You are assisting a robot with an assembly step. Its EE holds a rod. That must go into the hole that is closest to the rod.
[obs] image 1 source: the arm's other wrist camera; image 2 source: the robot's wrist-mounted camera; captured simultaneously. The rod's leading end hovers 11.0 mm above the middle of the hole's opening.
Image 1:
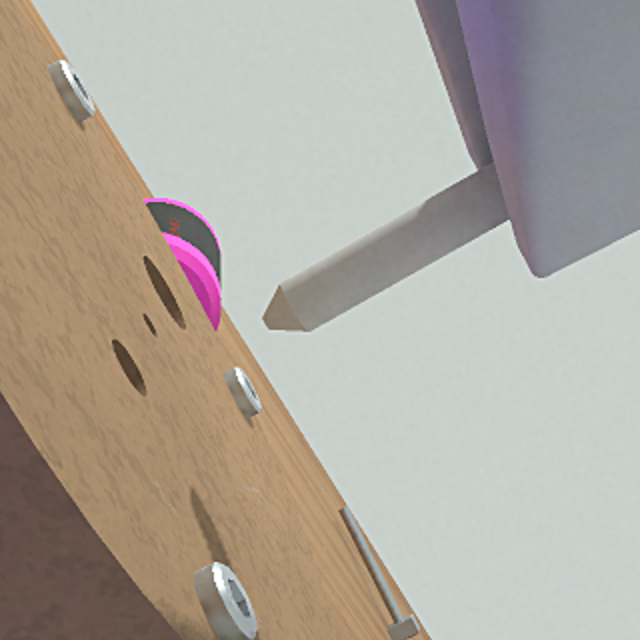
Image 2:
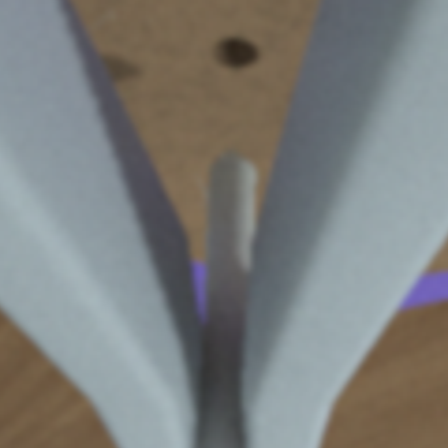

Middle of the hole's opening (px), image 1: (129, 367)
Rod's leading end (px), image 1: (266, 323)
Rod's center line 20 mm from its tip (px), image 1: (471, 207)
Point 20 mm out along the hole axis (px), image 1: (353, 261)
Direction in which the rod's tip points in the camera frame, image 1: [-0.87, 0.49, 0.03]
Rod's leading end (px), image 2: (232, 151)
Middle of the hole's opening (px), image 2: (234, 53)
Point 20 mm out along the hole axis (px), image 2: (225, 201)
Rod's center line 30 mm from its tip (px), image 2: (225, 395)
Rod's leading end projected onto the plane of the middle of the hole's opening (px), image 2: (236, 74)
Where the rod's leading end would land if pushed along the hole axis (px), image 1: (147, 380)
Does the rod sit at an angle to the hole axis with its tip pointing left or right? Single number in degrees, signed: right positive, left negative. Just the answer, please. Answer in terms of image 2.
-1.4
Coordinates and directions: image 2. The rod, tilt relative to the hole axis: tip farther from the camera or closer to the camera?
Farther
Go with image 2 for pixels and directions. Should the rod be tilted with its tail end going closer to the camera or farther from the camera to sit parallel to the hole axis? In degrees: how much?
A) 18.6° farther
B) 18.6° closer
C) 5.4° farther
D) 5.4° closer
C
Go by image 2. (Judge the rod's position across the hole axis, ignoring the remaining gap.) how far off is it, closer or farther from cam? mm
farther, 3.8 mm
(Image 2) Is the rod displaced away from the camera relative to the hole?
Yes
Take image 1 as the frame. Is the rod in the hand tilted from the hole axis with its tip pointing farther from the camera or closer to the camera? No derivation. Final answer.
Farther
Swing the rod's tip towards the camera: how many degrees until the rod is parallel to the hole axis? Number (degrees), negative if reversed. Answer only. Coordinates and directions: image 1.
4.1
